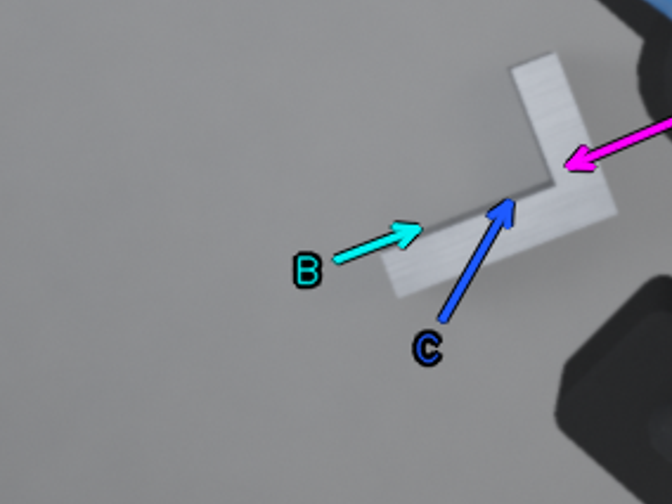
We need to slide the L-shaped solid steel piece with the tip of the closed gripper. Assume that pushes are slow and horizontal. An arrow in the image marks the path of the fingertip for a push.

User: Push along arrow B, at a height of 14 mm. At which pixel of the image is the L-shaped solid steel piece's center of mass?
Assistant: (516, 190)

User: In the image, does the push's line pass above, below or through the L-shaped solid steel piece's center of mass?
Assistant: Through it

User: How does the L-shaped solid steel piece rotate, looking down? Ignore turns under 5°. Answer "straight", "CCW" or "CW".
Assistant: straight
